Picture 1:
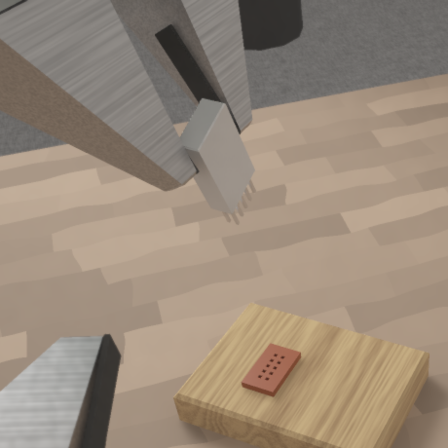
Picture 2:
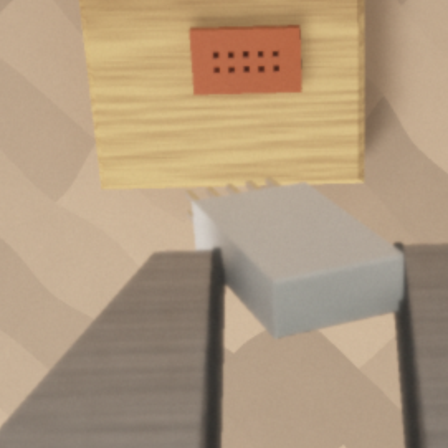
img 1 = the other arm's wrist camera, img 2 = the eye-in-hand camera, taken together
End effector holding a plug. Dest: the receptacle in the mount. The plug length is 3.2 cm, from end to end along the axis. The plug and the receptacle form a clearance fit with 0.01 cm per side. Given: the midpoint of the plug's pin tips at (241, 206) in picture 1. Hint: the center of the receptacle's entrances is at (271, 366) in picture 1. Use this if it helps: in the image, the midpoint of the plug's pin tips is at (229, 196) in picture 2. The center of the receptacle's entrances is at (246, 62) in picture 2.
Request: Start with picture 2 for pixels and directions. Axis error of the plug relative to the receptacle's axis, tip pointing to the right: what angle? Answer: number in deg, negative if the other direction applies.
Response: -23
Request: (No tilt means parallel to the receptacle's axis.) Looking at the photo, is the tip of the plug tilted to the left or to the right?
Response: To the left.
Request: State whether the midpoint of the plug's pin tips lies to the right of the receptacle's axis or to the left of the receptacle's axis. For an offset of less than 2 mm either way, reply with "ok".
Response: ok
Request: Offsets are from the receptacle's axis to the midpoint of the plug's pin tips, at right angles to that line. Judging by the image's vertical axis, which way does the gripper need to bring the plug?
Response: Up
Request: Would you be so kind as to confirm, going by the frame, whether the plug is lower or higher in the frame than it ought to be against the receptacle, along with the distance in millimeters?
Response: Lower, 1.1 mm
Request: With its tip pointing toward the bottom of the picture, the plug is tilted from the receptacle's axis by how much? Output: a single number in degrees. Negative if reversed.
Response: +2
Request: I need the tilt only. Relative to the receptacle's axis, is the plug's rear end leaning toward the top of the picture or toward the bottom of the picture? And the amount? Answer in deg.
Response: Up, 2°
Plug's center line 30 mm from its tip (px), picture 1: (203, 129)
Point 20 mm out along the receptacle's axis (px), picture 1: (264, 319)
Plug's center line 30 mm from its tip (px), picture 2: (332, 289)
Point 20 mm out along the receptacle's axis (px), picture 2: (241, 95)
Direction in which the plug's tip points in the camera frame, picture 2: [-0.41, -0.37, 0.84]
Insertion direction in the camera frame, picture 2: [-0.03, -0.44, 0.90]
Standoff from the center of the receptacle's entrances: 0.0595 m
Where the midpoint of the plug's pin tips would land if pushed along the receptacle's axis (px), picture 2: (248, 68)
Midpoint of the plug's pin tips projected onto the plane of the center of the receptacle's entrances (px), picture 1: (267, 366)
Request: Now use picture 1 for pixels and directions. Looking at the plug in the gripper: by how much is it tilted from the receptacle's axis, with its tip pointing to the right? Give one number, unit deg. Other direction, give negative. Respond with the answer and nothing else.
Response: +11
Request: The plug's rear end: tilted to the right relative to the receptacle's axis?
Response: No
